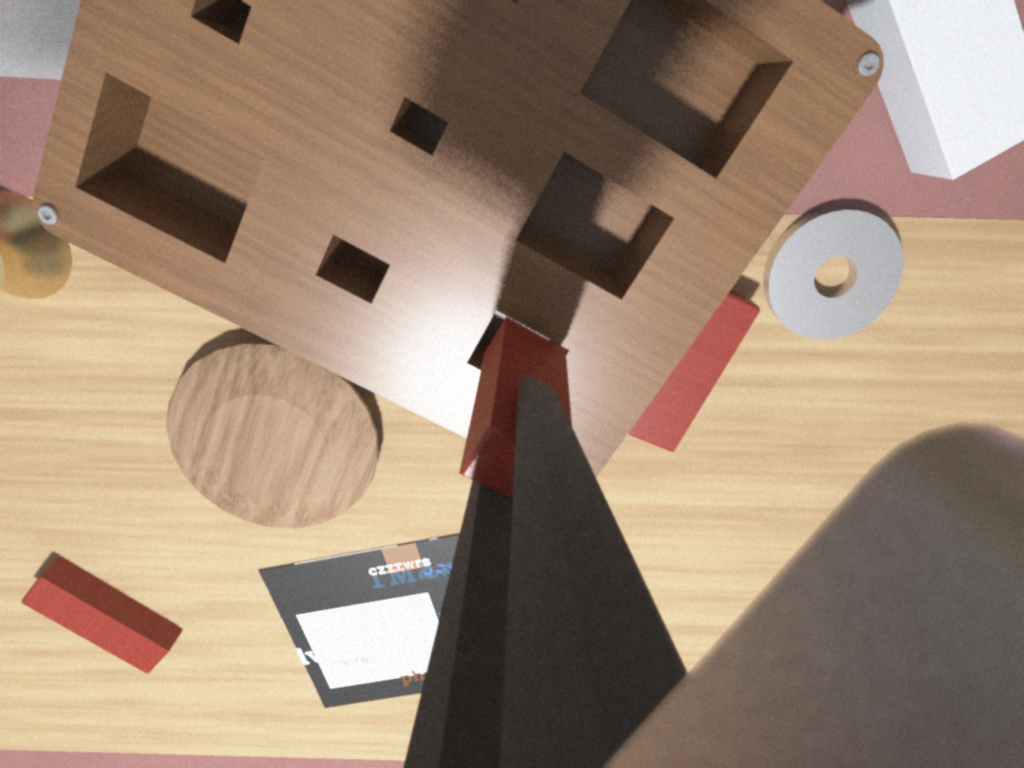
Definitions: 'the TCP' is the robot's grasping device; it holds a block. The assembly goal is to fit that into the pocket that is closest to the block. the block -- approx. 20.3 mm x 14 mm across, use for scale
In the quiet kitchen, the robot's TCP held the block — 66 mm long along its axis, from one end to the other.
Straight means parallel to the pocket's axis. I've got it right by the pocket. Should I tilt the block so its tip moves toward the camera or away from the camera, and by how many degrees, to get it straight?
Tip away from the camera, 2.3°

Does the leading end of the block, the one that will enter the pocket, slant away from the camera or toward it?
toward

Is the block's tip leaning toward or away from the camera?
It's leaning toward the camera.

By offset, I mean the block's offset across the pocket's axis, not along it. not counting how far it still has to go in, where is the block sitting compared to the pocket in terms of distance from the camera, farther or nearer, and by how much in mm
nearer, 3.8 mm

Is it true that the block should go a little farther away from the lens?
Yes

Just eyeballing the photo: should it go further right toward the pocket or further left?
It should go further left.

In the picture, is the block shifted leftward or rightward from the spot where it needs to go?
It's shifted rightward.
